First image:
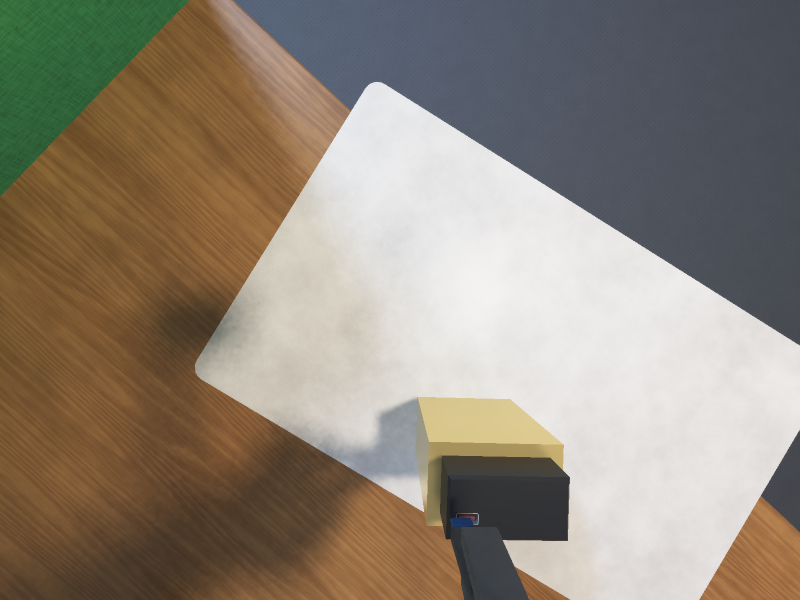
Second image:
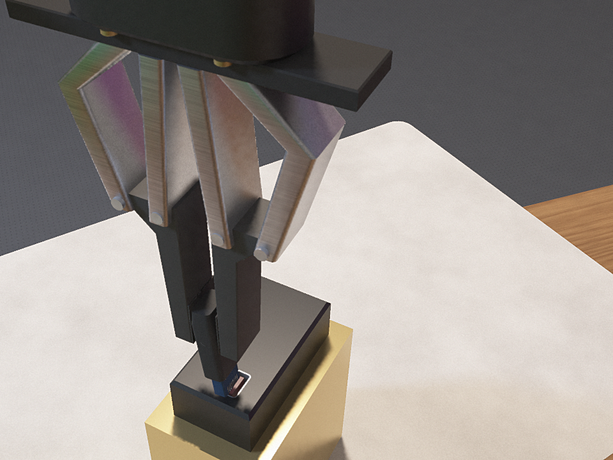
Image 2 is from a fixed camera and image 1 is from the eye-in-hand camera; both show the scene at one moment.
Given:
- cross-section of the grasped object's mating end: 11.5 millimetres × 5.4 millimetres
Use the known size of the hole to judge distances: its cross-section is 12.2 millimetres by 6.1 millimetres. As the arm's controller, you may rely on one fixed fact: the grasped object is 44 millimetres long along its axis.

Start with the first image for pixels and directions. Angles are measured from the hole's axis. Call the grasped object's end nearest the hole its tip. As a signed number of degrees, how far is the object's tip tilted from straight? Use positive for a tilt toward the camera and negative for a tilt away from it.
-7°
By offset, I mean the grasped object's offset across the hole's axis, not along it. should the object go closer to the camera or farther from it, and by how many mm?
farther from the camera, 2.5 mm
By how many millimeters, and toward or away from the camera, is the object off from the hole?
2.5 mm toward the camera.
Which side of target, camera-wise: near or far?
Near.
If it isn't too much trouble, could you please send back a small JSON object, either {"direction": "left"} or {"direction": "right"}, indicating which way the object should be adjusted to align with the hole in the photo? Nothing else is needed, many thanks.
{"direction": "right"}
